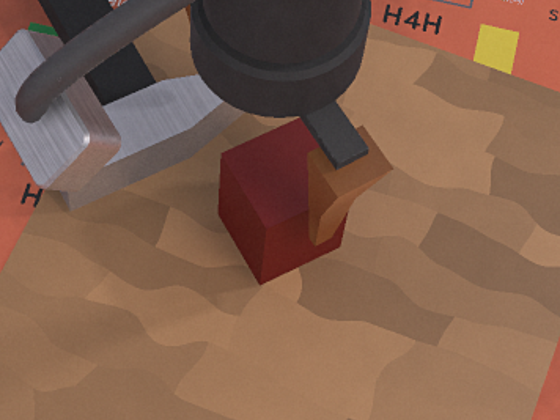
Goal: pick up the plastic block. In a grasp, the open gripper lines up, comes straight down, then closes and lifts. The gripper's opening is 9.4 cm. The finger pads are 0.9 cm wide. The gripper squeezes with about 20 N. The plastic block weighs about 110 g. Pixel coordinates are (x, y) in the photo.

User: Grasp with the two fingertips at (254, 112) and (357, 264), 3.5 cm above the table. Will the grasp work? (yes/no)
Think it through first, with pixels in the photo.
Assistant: Way in: clear.
The fingers overlap it by 2.9 cm from their tips.
Width at the pads: 4.3 cm
Once gripped, the pads press on it head-on.
Weight: about 110 g
Center of mass: (282, 201), 1.2 cm horizontally from the middle of where it's gripped
The pads can hold that.
Answer: yes
